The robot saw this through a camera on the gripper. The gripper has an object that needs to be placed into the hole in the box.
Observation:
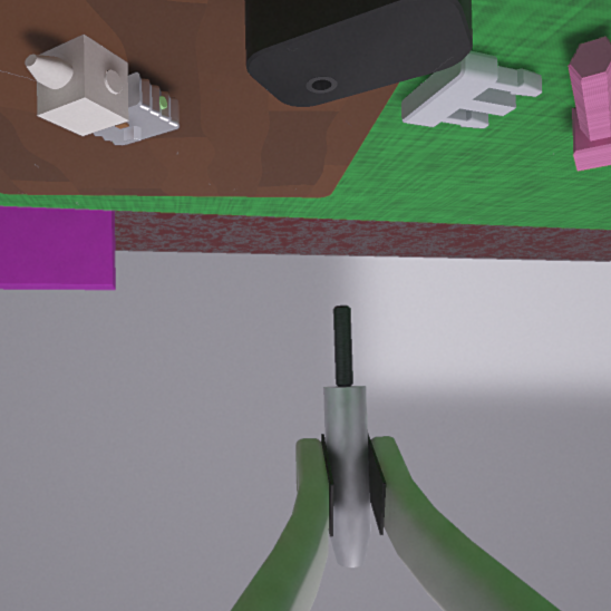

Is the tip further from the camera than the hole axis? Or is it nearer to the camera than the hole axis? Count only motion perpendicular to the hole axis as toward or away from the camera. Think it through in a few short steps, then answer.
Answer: Tip at (341, 305), hole at (321, 84)
Gap along the axis ≈ 52.3 mm
Pushed straight in, it lands at (335, 73)
Its miss has a component of 10.6 px nearer to the camera
Scale that way ≈ 2.33 px/mm
Offset = 10.6 / 2.33 = 4.5 mm
Answer: Nearer

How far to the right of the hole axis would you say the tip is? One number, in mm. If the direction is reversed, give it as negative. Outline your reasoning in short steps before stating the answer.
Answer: Tip at (341, 305), hole at (321, 84)
Gap along the axis ≈ 52.3 mm
Pushed straight in, it lands at (335, 73)
Its miss has a component of 14.5 px to the right
Scale that way ≈ 4.39 px/mm
Offset = 14.5 / 4.39 = 3.3 mm
Answer: 3.3

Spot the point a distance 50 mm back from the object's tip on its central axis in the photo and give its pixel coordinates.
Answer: (349, 531)

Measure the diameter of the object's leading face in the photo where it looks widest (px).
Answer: 13 px

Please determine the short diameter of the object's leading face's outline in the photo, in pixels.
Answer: 1 px

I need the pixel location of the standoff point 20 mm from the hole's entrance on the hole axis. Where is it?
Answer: (323, 170)

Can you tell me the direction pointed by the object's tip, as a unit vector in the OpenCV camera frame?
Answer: [-0.03, -1.00, 0.02]

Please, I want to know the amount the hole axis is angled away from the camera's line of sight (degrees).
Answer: 62°

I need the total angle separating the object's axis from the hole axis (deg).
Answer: 0°
